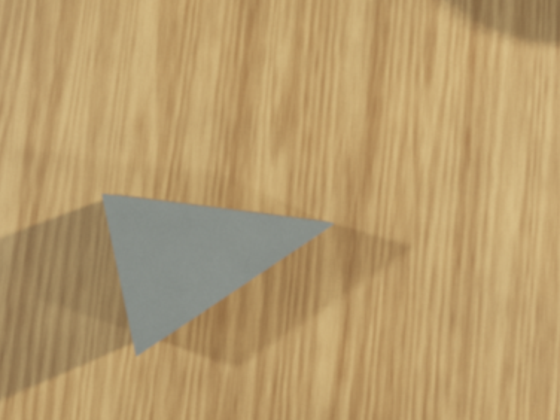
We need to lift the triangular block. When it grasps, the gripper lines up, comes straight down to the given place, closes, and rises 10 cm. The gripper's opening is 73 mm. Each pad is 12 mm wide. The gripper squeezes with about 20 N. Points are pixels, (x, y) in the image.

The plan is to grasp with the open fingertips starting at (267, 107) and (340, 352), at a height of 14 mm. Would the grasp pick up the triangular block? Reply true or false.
true
